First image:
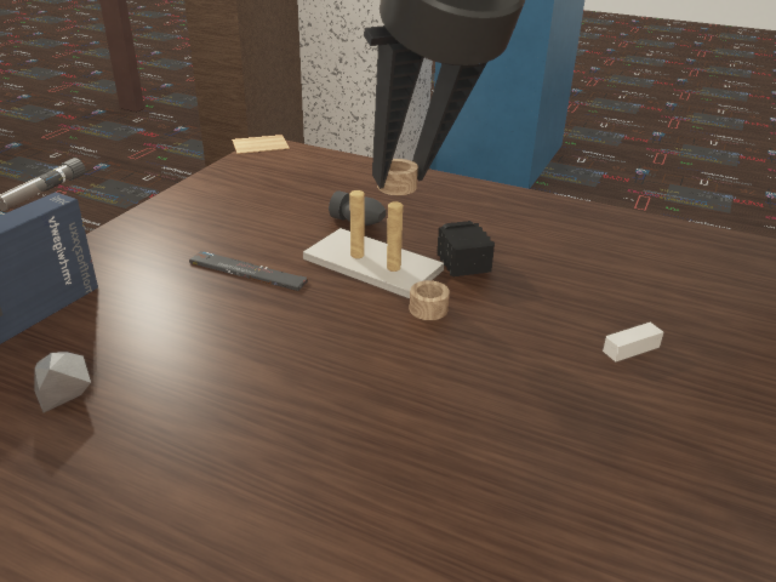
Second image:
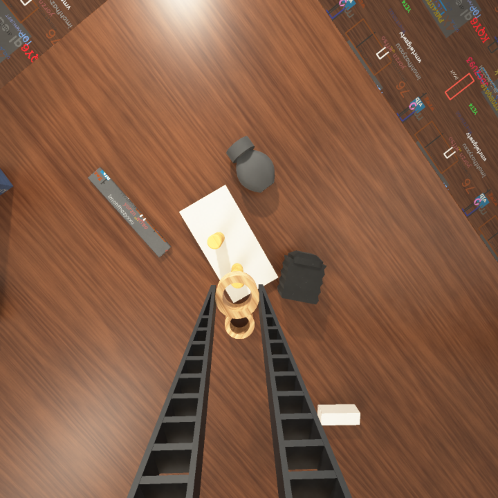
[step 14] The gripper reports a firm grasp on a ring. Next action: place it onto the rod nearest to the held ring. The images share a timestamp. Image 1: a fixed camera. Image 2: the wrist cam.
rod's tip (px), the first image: [395, 204]
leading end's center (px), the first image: [397, 187]
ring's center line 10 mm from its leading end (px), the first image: [397, 174]
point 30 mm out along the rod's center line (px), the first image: [396, 166]
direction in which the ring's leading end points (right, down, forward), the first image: [-0.01, 0.84, 0.54]
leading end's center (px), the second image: [237, 290]
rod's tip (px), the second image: [237, 281]
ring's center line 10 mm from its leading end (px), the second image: [237, 294]
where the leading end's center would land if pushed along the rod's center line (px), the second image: [236, 285]
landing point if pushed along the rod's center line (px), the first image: [396, 206]

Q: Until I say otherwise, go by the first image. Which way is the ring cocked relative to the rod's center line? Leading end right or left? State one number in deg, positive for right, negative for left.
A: 0

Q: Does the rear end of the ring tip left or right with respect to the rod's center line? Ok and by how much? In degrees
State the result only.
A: 0°

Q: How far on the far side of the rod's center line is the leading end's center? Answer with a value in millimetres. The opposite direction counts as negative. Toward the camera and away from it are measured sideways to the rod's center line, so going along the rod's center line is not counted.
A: -3.0

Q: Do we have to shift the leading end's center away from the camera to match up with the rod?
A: yes
